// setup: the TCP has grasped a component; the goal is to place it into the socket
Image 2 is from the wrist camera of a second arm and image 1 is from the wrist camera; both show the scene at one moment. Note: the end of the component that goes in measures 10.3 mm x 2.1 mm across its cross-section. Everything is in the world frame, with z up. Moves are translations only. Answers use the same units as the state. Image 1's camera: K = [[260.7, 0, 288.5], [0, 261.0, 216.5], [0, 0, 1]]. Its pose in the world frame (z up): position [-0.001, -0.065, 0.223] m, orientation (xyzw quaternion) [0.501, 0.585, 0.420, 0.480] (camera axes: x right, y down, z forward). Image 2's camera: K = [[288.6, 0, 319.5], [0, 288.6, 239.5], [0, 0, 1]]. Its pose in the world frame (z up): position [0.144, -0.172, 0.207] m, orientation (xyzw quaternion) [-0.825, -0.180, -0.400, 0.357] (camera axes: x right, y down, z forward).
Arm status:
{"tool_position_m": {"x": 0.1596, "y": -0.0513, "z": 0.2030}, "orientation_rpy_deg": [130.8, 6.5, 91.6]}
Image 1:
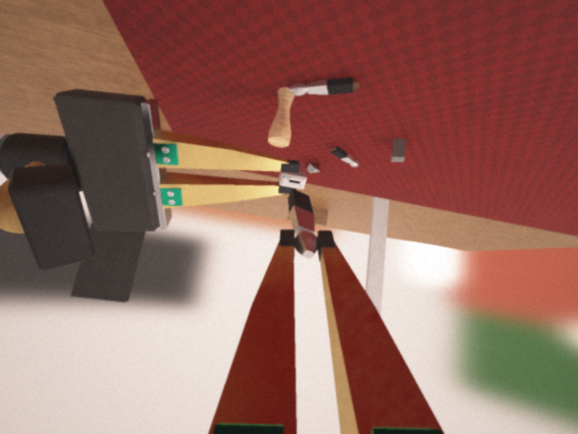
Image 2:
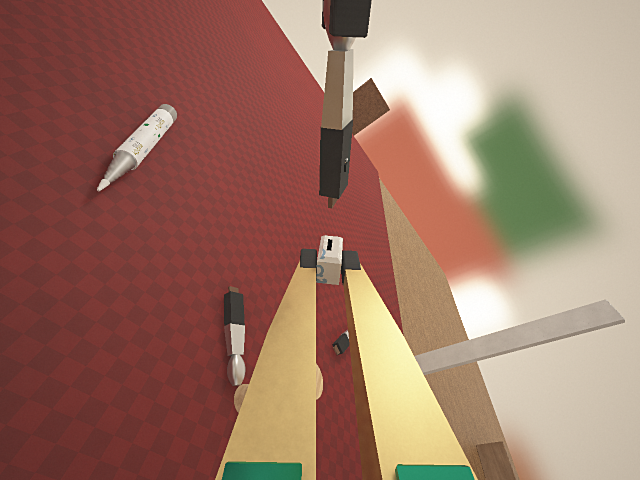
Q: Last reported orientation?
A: [130.8, 6.5, 91.6]

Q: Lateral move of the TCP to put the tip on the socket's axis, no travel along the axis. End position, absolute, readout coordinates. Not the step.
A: {"x": 0.1596, "y": -0.0513, "z": 0.2030}

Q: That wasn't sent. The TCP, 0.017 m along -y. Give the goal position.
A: {"x": 0.1596, "y": -0.0683, "z": 0.2030}
